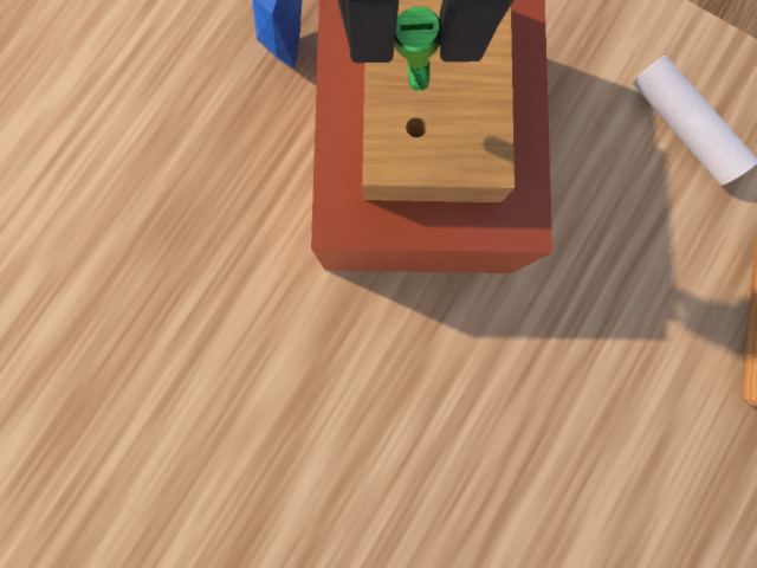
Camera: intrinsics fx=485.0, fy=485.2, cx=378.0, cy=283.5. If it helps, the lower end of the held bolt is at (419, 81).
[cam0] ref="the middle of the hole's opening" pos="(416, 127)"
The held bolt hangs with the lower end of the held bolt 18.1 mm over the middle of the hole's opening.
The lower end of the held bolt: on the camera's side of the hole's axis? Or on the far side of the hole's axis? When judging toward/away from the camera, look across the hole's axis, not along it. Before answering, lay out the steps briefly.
Leading end at (419, 81), hole at (416, 127)
Gap along the axis ≈ 18.1 mm
Pushed straight in, it lands at (413, 112)
Its miss has a component of 14.4 px away from the camera
Scale that way ≈ 2.99 px/mm
Offset = 14.4 / 2.99 = 4.8 mm
Final answer: Far side
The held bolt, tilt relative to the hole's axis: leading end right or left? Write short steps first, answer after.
Leading end at (419, 81)
20 mm back along its center line: (417, 37)
If it were straight, that would be at (427, 37)
The difference has a component of 10.0 px left
At about 4.15 px/mm, that's 10.0 / 4.15 = 2.4 mm
Its top leans asin(2.4 / 20) = 7° that way, so its leading end points right
Final answer: Right
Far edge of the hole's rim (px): (418, 117)
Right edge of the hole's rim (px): (426, 129)
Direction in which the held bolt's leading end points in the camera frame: [0.11, 0.12, 0.99]
